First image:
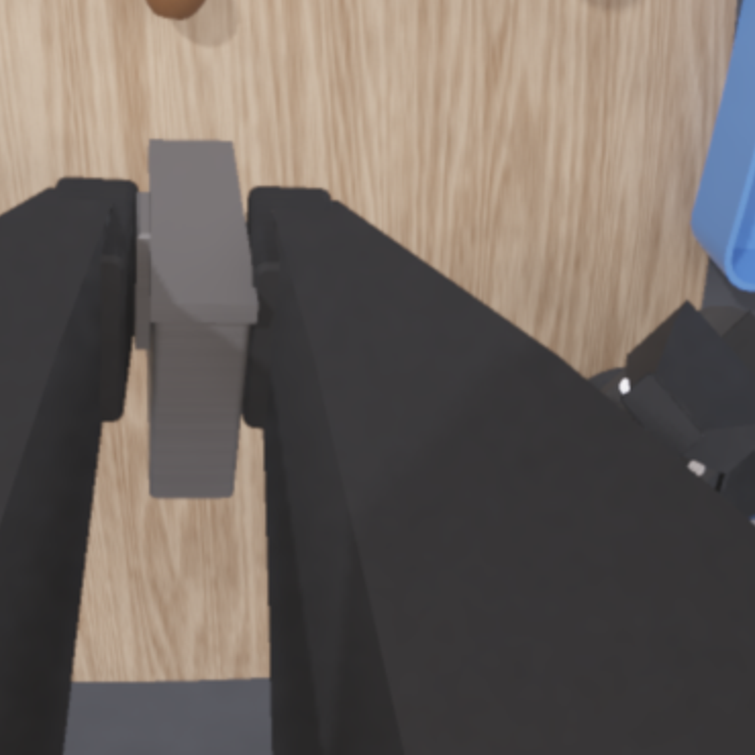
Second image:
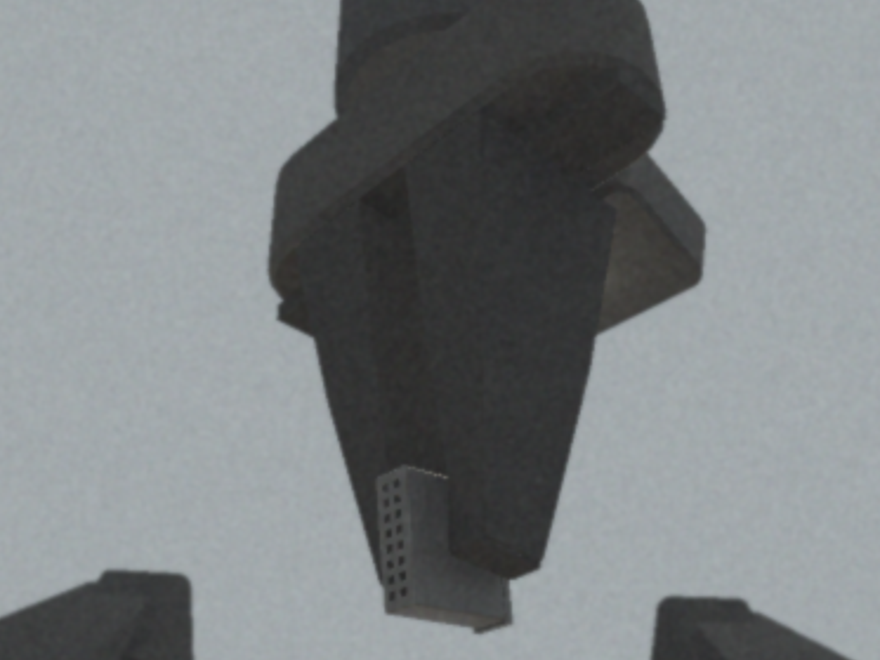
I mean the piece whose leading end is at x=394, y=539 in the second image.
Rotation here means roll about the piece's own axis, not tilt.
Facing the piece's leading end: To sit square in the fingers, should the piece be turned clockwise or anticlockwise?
anticlockwise
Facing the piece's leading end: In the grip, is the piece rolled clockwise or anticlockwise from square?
clockwise
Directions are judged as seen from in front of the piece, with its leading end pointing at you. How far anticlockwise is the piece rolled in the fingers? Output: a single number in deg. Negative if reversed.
-4
